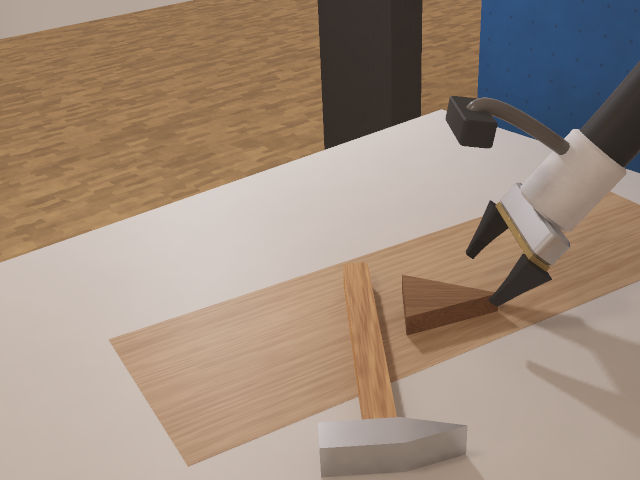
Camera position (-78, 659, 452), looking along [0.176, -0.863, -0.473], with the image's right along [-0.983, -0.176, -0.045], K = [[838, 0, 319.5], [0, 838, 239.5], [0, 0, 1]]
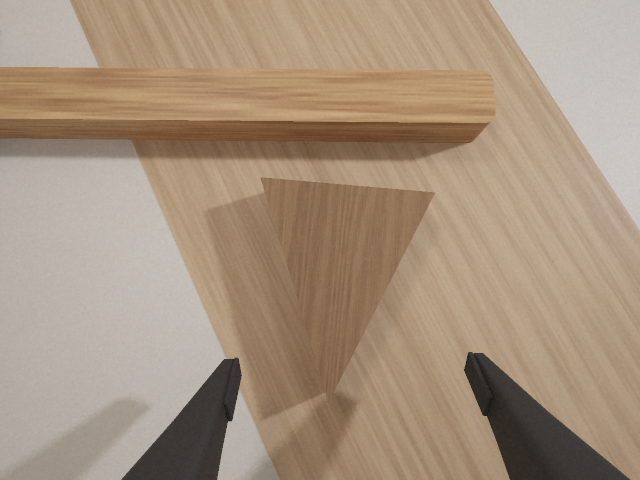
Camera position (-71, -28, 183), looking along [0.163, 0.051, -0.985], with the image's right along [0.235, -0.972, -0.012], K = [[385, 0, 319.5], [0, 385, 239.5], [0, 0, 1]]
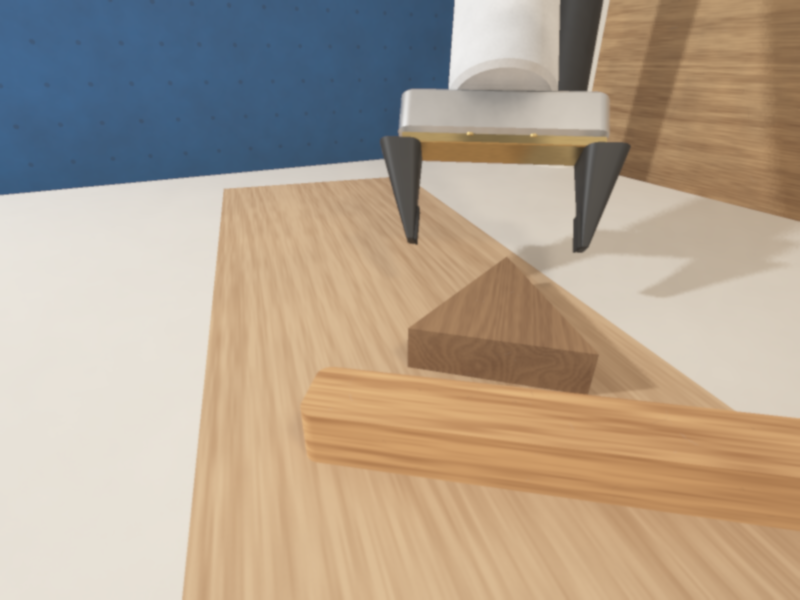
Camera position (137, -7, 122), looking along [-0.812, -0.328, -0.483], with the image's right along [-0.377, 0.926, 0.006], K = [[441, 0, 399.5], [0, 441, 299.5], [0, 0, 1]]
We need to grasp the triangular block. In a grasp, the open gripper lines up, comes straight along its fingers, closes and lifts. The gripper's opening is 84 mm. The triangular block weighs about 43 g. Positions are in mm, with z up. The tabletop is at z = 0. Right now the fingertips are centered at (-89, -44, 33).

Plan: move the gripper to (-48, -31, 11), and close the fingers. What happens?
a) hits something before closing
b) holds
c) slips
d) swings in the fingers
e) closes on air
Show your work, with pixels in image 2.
Open fingertips: (247, 260) and (435, 255)
Their height above the table: 11 mm
Way in: clear.
The fingers overlap it by 16 mm from their tips.
Width at the pads: 52 mm
Once gripped, the pads press on it about 25° from head-on.
Weight: about 43 g
Center of mass: (340, 256)
The pads can hold that.
Answer: b

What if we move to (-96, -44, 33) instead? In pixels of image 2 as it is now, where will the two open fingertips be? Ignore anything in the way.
(235, 384) and (462, 379)

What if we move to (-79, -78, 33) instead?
(335, 361) and (561, 356)
